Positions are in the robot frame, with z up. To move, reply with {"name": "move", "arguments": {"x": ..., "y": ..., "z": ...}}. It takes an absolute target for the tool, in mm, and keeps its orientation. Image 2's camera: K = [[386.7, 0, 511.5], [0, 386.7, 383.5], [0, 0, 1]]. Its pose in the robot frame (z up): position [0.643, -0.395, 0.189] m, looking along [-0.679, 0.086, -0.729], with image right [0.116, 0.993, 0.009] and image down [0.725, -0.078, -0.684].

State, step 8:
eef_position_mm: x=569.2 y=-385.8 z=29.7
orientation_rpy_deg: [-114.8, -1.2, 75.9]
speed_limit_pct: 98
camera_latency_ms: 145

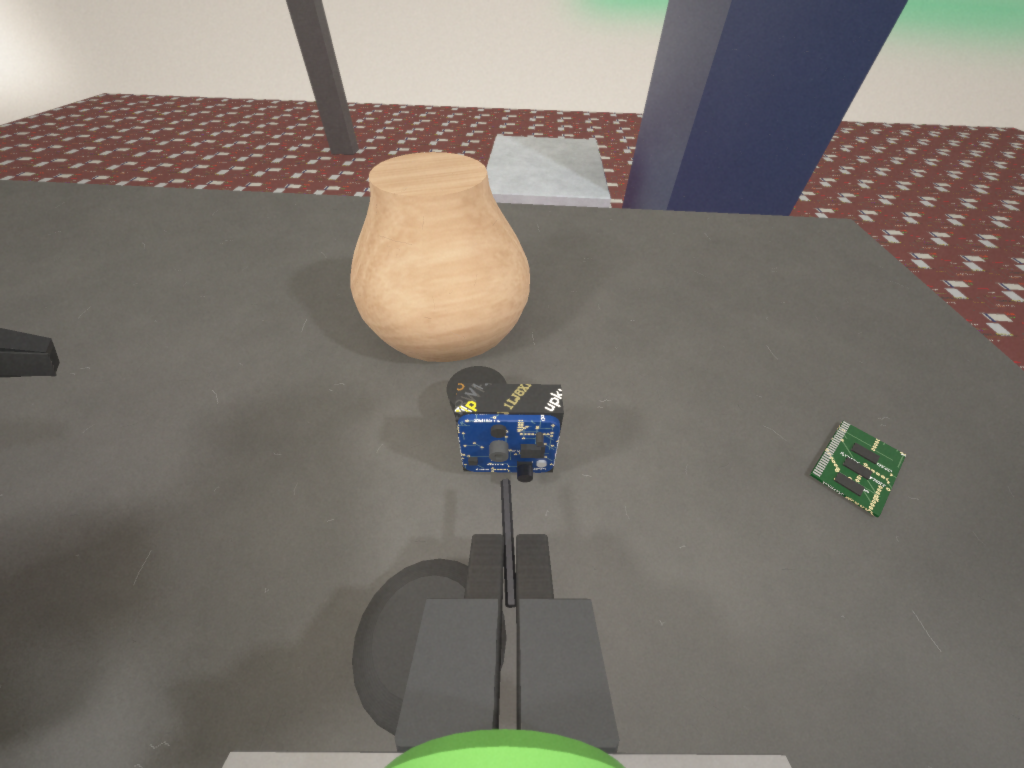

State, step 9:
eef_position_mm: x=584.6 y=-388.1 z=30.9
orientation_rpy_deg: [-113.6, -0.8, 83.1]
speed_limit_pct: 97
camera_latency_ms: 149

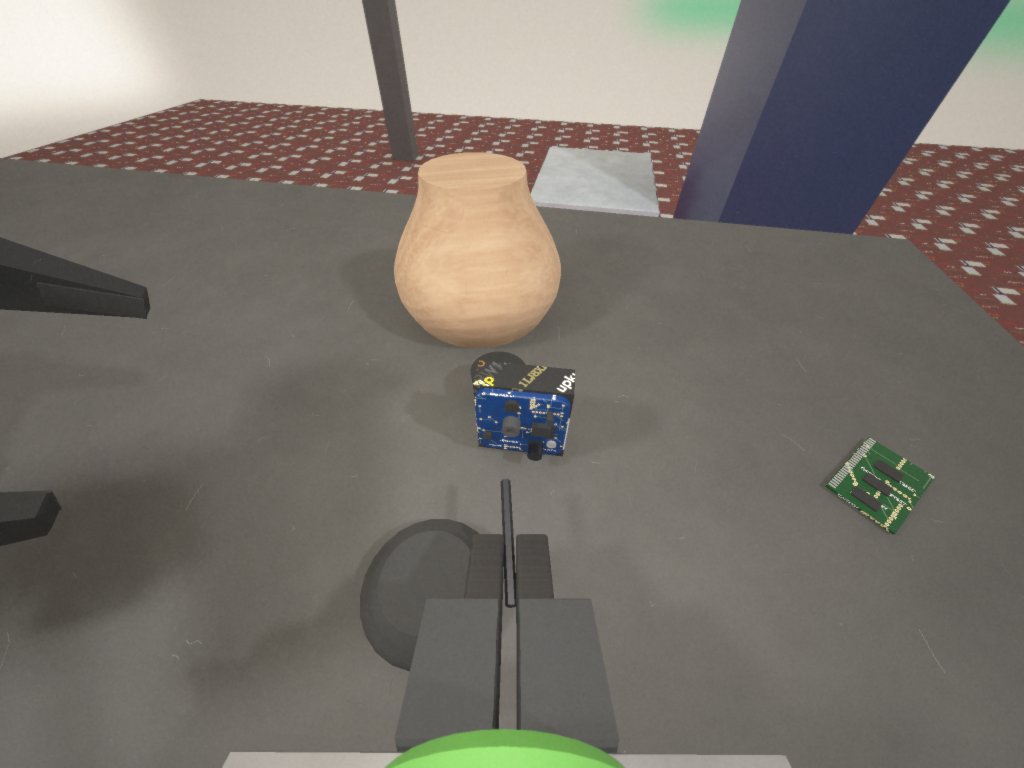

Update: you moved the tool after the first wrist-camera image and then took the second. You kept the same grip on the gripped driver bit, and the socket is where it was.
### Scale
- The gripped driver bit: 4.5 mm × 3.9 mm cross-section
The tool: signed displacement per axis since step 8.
x=15.4 y=-2.3 z=1.2
